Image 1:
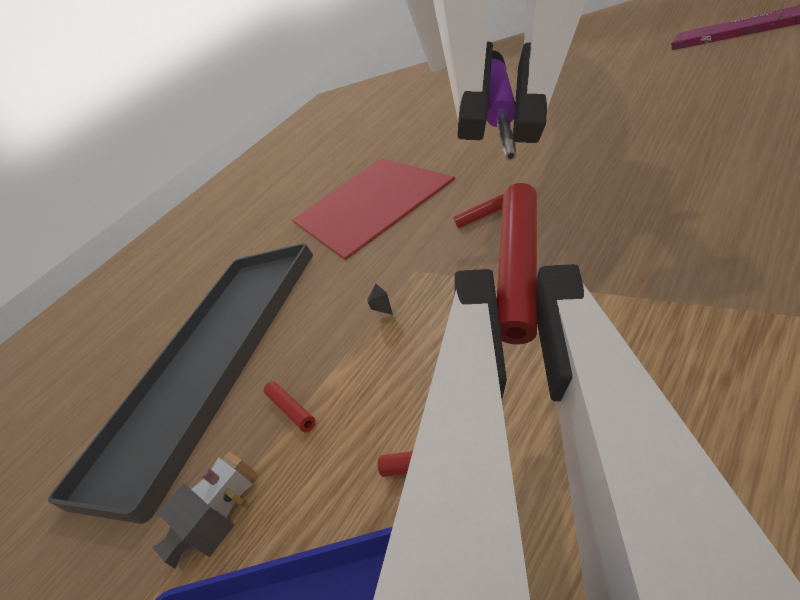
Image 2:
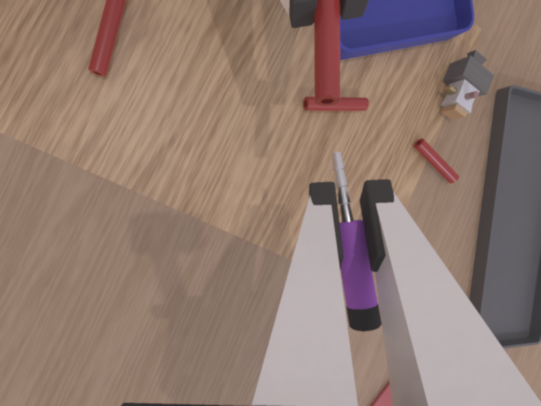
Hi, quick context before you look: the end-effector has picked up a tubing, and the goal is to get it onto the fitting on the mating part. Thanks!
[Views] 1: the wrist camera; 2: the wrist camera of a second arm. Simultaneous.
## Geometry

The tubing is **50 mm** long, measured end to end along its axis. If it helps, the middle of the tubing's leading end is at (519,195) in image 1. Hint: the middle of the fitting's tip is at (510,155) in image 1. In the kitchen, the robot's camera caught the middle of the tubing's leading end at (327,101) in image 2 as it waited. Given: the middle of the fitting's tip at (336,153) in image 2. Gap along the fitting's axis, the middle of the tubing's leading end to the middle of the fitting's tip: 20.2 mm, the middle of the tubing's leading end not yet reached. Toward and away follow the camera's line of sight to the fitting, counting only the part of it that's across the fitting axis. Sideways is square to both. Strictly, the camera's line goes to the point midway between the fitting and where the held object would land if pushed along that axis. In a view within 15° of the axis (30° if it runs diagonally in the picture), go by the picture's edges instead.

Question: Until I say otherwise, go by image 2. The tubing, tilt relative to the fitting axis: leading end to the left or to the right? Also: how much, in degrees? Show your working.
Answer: Leading end at (327,101)
30 mm back along its center line: (326,25)
If it were straight, that would be at (314,25)
The difference has a component of 12.5 px to the right
At about 2.7 px/mm, that's 12.5 / 2.7 = 4.6 mm
Its rear end leans asin(4.6 / 30) = 9° that way, so its leading end points to the left
So: 9 degrees left
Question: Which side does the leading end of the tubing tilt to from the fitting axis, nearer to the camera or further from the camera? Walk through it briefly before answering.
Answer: Leading end at (327,101)
30 mm back along its center line: (326,25)
If it were straight, that would be at (314,25)
The difference has a component of 2.1 px further from the camera
At about 1.48 px/mm, that's 2.1 / 1.48 = 1.4 mm
Its rear end leans asin(1.4 / 30) = 3° that way, so its leading end points nearer to the camera
So: nearer
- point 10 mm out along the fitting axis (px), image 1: (515,174)
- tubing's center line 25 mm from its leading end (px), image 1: (517,256)
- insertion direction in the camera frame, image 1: [0.02, -0.78, 0.63]
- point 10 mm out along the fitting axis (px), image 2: (331,127)
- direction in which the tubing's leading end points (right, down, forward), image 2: [-0.01, 1.00, -0.06]
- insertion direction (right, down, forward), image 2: [0.15, 0.99, -0.05]
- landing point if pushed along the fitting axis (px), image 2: (336,153)
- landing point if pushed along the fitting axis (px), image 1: (510,156)
